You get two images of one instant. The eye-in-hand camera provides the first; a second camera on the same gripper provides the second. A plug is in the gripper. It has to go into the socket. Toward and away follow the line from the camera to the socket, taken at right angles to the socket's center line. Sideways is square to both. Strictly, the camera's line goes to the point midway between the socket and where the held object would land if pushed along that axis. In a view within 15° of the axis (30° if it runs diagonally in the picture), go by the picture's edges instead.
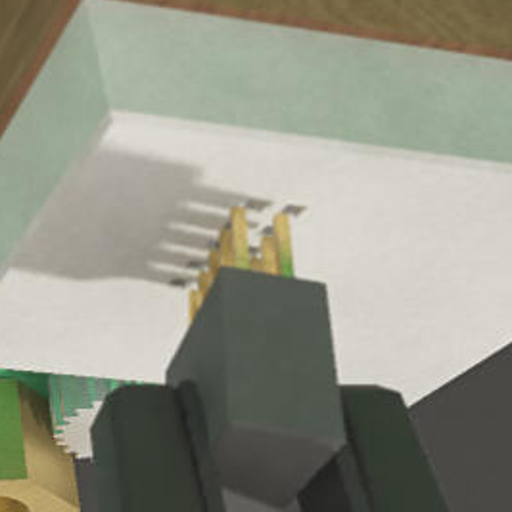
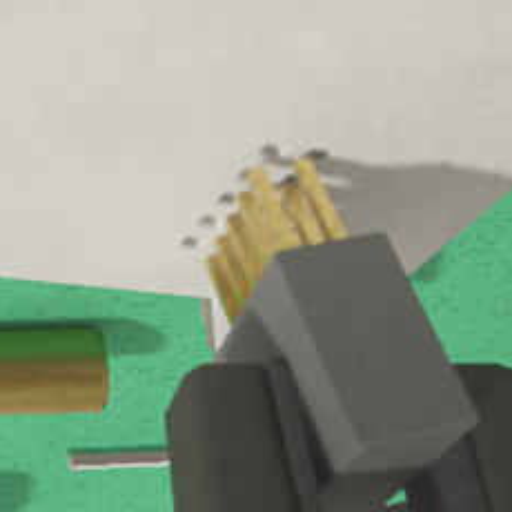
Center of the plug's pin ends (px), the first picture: x=235, y=256
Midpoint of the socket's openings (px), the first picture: x=232, y=249
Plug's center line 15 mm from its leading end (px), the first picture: x=244, y=416
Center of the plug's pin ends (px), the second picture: x=253, y=212
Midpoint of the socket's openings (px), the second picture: x=251, y=202
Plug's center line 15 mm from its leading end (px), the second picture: x=337, y=403
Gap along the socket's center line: 0.8 mm
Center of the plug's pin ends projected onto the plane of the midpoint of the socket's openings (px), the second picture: x=251, y=203
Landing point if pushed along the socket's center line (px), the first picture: x=232, y=248
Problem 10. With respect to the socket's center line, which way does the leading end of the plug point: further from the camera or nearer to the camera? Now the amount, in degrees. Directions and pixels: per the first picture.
6° further
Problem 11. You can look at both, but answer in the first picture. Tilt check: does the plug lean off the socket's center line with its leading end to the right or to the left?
Right
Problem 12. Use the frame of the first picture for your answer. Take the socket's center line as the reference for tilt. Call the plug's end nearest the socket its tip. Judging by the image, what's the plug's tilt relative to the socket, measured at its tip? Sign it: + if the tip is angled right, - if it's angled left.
10°
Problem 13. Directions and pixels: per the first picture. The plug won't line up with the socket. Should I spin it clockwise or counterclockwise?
Spin it 12° clockwise.
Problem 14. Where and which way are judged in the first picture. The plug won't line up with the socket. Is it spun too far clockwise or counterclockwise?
It's spun 12° too far counterclockwise.
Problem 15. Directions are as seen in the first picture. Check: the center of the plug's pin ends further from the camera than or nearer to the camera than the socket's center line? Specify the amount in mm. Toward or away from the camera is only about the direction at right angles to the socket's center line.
0.1 mm nearer
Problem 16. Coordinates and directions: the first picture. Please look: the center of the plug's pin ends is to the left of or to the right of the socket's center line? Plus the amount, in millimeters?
0.1 mm right
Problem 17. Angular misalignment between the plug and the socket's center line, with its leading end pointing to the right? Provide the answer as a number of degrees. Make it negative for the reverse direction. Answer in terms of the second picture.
-10
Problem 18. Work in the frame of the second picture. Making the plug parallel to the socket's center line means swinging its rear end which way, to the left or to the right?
Left
